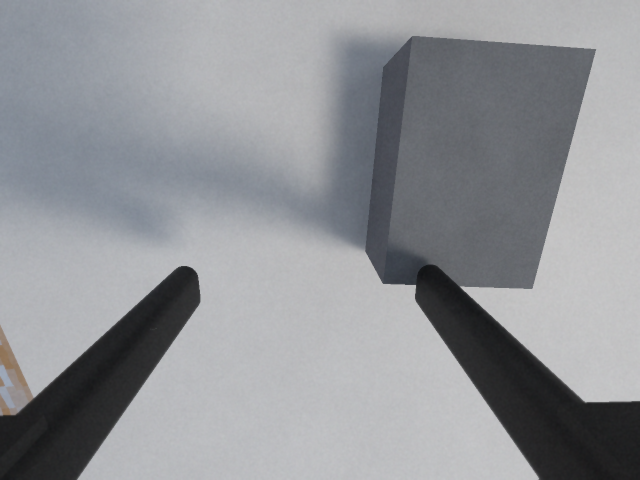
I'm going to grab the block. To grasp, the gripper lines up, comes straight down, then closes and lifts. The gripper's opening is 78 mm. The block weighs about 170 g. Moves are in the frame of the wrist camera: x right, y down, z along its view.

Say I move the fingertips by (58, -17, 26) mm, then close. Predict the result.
It's held firmly, and lifts cleanly.
